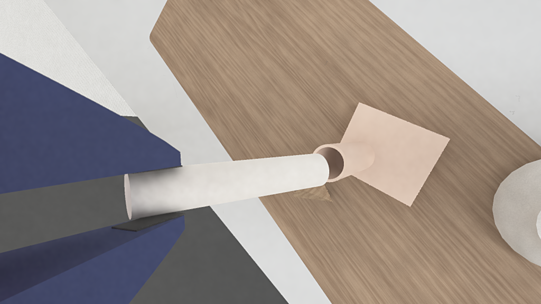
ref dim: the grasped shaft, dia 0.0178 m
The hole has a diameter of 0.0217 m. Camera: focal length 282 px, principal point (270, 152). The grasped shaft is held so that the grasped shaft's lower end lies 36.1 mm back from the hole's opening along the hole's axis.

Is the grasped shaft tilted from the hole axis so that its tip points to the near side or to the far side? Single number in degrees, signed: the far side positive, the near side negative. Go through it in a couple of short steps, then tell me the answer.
If it were straight, the grasped shaft would be seen about 25° from end-on
It's seen about 48° from end-on
Its rear end leans 48 - 25 = 23° to the far side, so its tip points to the near side
So: -23
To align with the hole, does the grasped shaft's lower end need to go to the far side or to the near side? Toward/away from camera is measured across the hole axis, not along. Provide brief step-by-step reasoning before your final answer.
Tip at (317, 169), hole at (328, 163)
Gap along the axis ≈ 36.1 mm
Pushed straight in, it lands at (339, 163)
Its miss has a component of 11.1 px to the near side
Scale that way ≈ 1.44 px/mm
Offset = 11.1 / 1.44 = 7.7 mm
So: Far side
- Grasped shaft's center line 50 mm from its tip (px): (234, 180)
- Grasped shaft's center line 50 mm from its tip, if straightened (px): (266, 183)
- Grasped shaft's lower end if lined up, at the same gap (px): (304, 168)
